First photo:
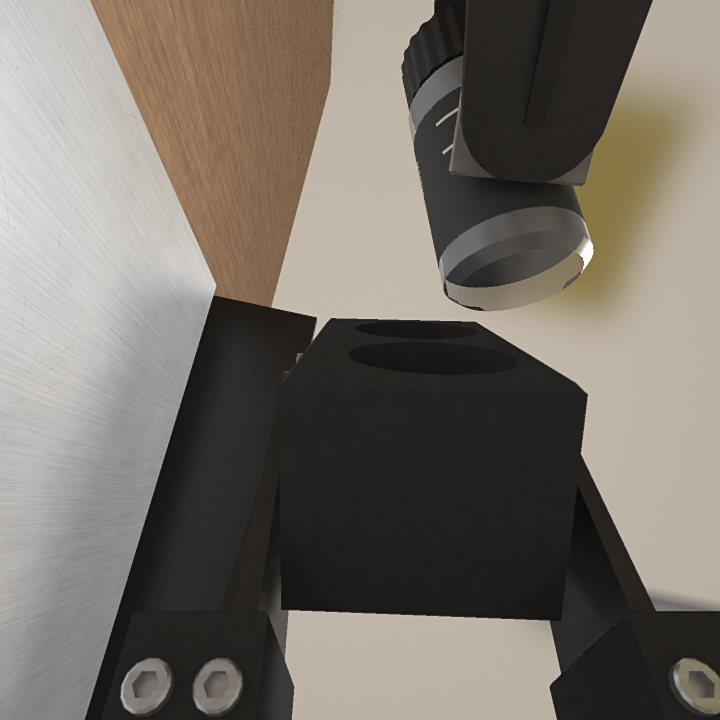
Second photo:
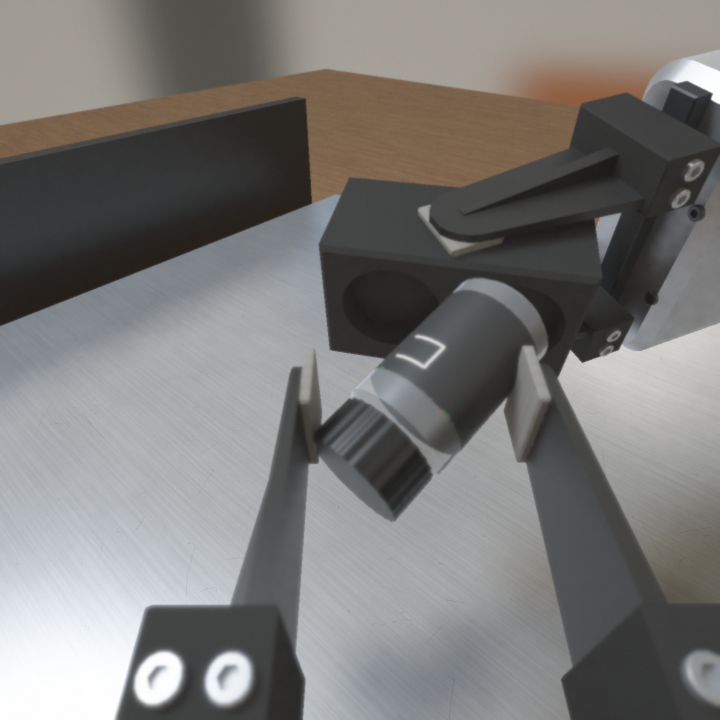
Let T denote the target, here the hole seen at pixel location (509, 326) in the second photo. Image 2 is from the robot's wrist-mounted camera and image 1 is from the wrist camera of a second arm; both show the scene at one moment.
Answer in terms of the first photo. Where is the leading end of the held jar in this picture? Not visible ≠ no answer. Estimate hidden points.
(518, 283)
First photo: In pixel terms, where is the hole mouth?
(431, 355)
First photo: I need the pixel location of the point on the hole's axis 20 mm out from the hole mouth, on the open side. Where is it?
(437, 240)
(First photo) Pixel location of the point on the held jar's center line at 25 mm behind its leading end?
(488, 171)
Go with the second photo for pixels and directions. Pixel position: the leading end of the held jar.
(504, 316)
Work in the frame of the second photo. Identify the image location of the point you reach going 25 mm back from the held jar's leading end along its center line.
(440, 384)
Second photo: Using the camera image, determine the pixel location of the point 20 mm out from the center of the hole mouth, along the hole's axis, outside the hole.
(506, 379)
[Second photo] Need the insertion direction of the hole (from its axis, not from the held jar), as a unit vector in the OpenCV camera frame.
[0.22, -0.74, 0.63]
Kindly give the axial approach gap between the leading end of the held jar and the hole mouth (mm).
12.9
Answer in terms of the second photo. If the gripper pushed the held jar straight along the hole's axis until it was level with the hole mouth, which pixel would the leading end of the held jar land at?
(505, 283)
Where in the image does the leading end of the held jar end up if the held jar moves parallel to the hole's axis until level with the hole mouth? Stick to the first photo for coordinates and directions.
(512, 353)
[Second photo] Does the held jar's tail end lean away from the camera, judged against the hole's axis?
Yes
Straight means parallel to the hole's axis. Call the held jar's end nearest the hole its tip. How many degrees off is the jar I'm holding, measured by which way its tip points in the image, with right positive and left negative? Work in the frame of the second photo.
32°
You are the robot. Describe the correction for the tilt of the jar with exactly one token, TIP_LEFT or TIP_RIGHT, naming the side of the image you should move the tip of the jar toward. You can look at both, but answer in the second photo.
TIP_LEFT
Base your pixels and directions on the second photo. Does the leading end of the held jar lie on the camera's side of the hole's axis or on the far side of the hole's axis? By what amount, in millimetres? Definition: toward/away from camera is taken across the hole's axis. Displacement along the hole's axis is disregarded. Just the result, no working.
15.8 mm to the camera's side
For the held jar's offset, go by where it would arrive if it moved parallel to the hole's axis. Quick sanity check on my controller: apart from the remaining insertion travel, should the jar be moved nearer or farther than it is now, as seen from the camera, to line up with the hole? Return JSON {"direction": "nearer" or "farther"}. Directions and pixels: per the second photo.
{"direction": "farther"}
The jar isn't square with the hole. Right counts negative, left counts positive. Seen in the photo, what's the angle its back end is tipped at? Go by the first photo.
15°
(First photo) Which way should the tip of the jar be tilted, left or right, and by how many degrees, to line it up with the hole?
Left, 15 degrees
